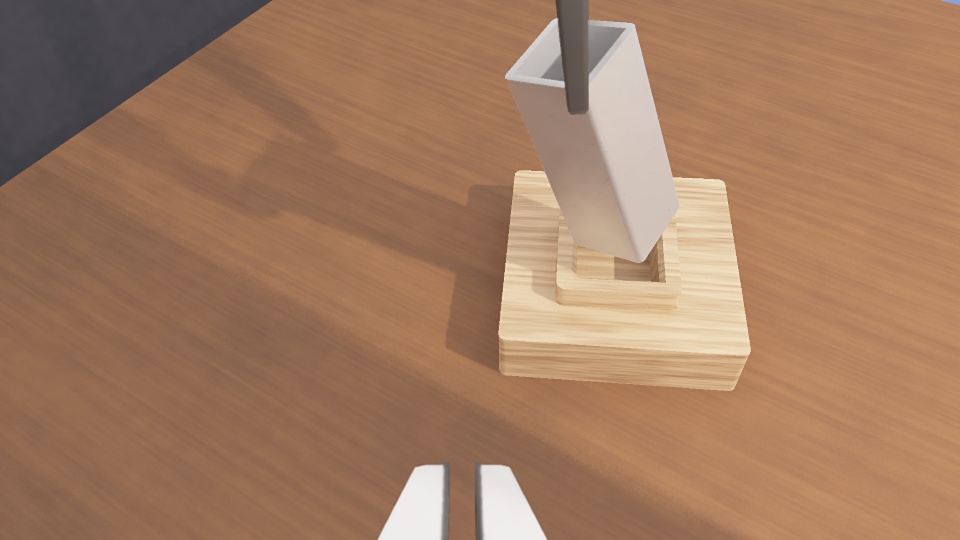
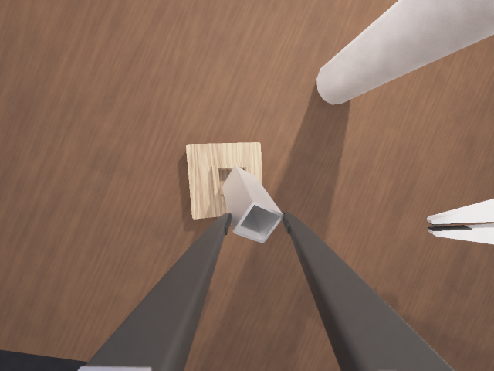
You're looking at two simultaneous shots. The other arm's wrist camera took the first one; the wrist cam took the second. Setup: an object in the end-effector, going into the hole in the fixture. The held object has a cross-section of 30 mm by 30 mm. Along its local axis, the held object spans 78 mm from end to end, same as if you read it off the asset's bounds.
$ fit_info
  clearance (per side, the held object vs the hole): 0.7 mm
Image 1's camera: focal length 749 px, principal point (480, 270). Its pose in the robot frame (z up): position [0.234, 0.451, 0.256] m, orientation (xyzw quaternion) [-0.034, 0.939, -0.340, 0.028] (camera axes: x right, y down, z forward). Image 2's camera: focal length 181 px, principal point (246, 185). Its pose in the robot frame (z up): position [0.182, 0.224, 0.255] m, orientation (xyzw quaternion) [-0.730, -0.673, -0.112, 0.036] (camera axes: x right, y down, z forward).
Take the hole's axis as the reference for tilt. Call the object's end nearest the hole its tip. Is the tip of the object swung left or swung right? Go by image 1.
It's swung right.

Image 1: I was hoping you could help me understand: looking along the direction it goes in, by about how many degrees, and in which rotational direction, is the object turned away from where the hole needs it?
31° clockwise

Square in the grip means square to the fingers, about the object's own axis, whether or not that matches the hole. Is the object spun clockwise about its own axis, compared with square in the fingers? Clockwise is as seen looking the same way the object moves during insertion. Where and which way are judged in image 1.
yes

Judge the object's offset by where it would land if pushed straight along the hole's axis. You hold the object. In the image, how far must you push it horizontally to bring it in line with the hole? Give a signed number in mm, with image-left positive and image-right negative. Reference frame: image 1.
+1.7 mm

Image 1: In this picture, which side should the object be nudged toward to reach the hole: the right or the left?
It should be nudged toward the left.

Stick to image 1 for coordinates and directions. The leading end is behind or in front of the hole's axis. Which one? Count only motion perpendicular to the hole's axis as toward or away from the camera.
in front

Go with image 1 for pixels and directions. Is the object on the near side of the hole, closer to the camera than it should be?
Yes
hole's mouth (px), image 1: (617, 245)
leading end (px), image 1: (626, 223)
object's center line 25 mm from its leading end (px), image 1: (610, 176)
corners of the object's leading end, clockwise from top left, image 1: (612, 187), (682, 203), (641, 264), (571, 243)
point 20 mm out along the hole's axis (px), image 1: (623, 209)
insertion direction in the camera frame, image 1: [0.03, 0.64, 0.77]
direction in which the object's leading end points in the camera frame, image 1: [0.36, 0.62, 0.70]
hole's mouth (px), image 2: (232, 182)
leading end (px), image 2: (239, 182)
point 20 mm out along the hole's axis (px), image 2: (235, 183)
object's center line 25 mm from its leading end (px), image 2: (244, 192)
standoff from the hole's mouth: 18.0 mm
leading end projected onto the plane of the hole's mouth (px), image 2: (236, 181)
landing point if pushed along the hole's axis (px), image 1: (620, 255)

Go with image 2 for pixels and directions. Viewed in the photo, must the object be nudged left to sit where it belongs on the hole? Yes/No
Yes

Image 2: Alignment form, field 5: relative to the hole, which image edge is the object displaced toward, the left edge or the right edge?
Right edge
